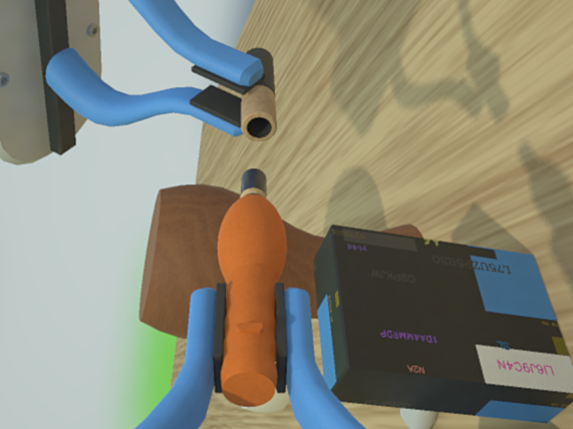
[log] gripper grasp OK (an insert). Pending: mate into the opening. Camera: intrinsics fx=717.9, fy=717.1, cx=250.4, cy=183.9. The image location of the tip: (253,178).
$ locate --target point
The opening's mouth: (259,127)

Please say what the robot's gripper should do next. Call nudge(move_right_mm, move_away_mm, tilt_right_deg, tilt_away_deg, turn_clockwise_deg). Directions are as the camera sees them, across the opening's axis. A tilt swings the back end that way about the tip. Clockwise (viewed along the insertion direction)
nudge(1.5, 0.1, 1, 3, 0)

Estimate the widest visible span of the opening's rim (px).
25 px

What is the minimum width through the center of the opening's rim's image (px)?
21 px

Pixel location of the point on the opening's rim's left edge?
(246,127)

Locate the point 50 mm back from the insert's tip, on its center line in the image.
(250,330)

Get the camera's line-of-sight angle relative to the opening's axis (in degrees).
33°

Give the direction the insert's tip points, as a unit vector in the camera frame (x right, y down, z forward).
[0.02, -0.57, 0.82]

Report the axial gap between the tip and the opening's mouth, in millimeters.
22.2 mm

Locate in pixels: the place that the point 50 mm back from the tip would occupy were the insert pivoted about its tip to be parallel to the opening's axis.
(255,340)

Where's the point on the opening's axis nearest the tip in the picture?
(260,178)

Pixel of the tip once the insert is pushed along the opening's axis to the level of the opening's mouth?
(253,127)

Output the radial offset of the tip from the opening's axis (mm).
1.5 mm
